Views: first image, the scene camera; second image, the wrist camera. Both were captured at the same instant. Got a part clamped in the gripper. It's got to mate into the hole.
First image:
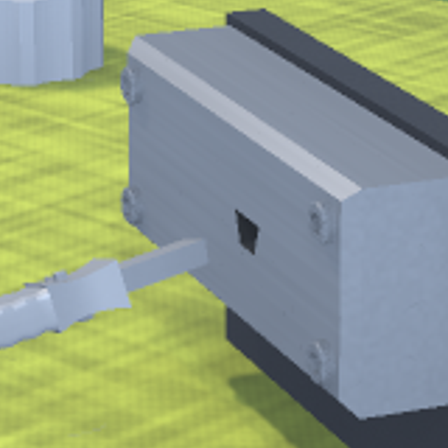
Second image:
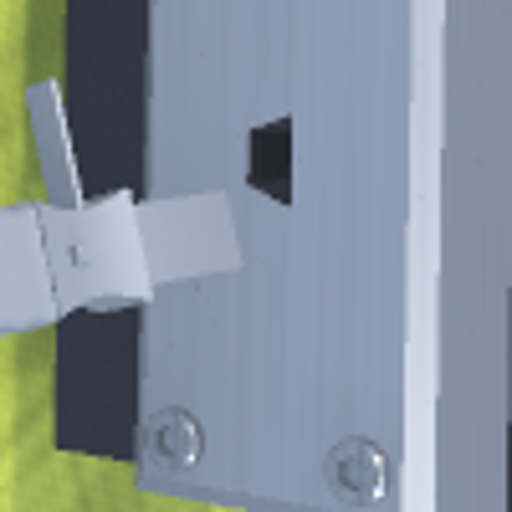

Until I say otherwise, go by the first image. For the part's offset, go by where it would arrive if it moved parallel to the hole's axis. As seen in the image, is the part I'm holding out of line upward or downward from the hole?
downward

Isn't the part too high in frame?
No

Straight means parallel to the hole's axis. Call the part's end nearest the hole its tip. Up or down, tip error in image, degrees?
Up 11°

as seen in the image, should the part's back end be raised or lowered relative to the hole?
it should be raised.

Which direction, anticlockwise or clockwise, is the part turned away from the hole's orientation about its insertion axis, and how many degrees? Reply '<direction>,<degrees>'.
anticlockwise,17

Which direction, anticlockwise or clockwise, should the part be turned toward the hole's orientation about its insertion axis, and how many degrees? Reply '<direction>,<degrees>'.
clockwise,17

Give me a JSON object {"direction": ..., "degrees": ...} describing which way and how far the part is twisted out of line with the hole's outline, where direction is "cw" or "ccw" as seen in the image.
{"direction": "ccw", "degrees": 17}

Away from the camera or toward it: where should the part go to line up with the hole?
Away from it

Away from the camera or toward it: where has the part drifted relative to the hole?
Toward it

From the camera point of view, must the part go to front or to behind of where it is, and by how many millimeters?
To behind, 5.3 mm
